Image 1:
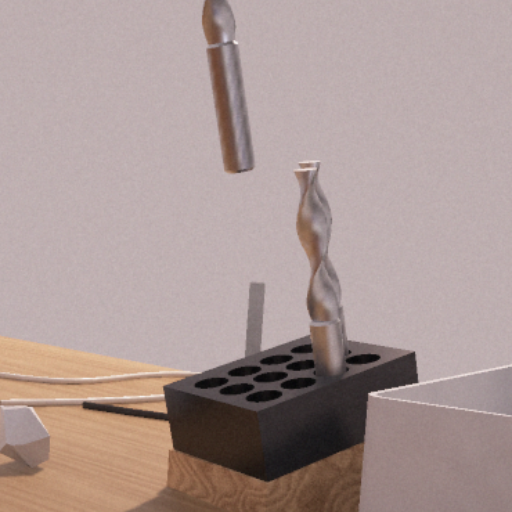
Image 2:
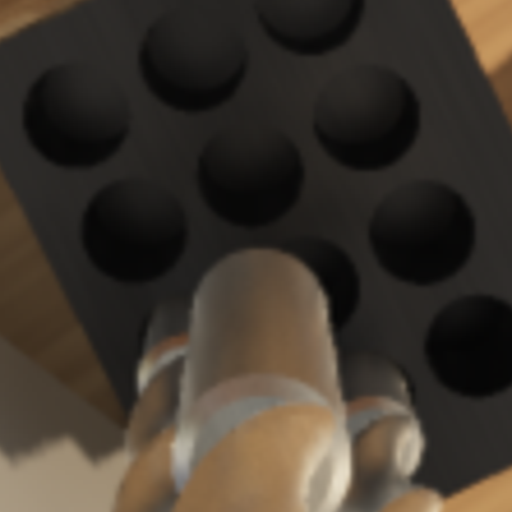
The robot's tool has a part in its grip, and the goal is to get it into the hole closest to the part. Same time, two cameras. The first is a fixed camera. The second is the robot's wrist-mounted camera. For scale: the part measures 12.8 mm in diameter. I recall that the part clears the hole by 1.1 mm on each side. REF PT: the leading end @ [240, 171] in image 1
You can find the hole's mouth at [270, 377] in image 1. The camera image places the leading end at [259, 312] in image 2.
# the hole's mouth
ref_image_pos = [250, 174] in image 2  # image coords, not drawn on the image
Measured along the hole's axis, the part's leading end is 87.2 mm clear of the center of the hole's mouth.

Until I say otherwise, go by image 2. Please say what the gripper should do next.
It's lined up and straight, so guide it straight in.
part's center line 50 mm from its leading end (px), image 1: [221, 43]
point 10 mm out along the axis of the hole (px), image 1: [267, 354]
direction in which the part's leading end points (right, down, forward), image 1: [0.17, 0.95, 0.26]
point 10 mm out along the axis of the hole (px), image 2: [250, 185]
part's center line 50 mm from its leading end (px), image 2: [262, 464]
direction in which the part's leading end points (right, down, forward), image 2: [-0.01, -0.10, 0.99]
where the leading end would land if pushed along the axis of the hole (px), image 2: [253, 174]
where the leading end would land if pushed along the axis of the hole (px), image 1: [270, 376]
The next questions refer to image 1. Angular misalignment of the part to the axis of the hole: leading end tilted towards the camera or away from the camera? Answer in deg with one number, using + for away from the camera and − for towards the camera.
0
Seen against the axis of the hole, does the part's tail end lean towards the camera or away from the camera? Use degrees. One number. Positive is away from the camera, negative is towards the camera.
0
